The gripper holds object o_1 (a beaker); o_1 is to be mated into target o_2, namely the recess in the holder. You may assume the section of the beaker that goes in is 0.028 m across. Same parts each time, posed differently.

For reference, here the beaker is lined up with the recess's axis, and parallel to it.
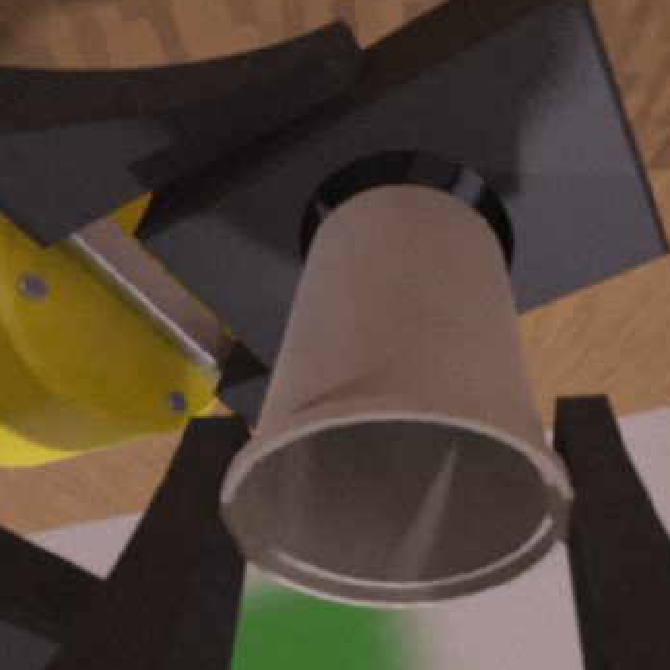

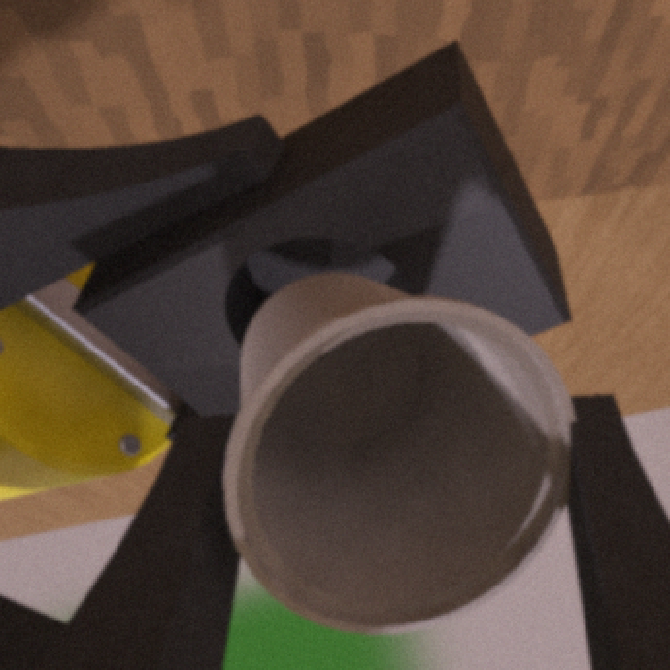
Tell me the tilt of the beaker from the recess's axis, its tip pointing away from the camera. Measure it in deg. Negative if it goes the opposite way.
+30.4

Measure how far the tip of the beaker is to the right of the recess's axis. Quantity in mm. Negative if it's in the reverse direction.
+2.3

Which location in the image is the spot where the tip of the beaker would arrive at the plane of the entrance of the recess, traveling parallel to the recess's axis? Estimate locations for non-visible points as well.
(341, 322)

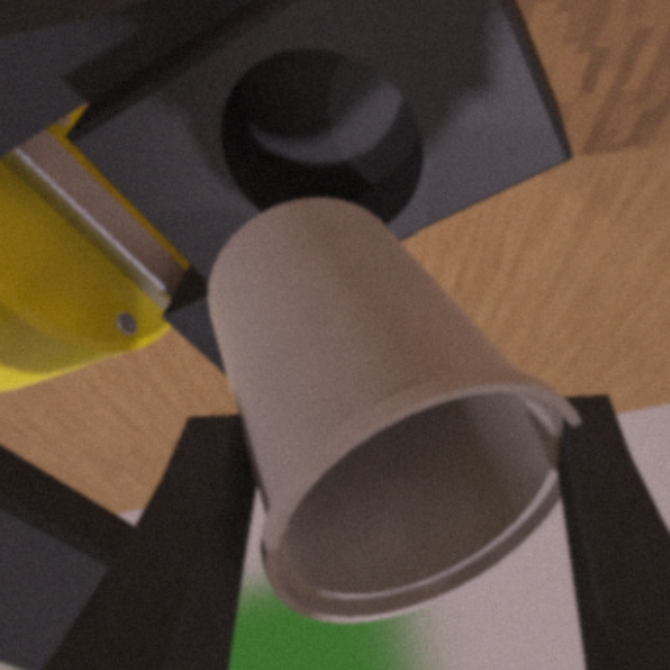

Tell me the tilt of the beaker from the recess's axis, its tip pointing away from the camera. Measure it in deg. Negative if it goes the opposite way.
+8.5

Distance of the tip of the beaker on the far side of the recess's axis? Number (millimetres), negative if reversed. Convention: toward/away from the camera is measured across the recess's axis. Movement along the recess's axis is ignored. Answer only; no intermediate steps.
+6.1

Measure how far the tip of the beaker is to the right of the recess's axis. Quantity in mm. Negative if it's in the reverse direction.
+1.6

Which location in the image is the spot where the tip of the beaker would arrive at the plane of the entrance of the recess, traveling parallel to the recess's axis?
(327, 190)

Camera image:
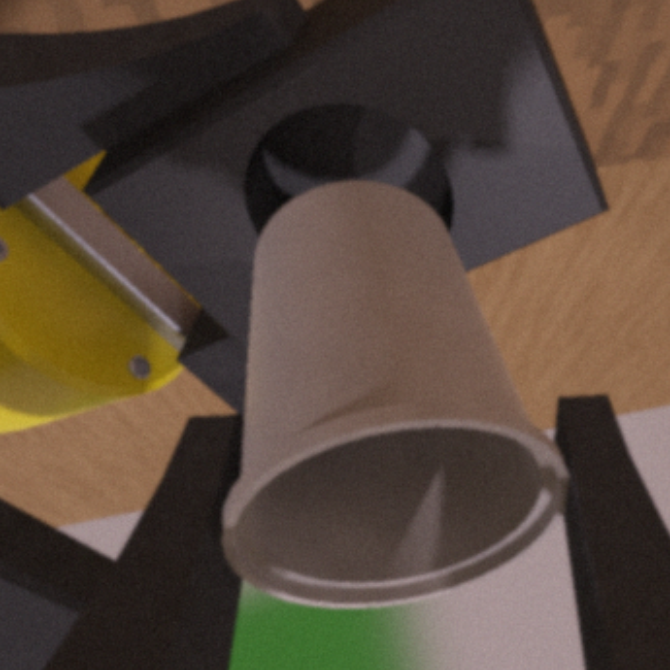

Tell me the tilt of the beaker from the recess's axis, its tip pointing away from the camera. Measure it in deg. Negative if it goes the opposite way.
-0.7

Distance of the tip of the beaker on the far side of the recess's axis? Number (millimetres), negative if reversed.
+0.9

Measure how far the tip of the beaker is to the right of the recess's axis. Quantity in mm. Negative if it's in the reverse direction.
+1.9

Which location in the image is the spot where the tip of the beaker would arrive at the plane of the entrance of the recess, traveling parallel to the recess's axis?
(362, 214)
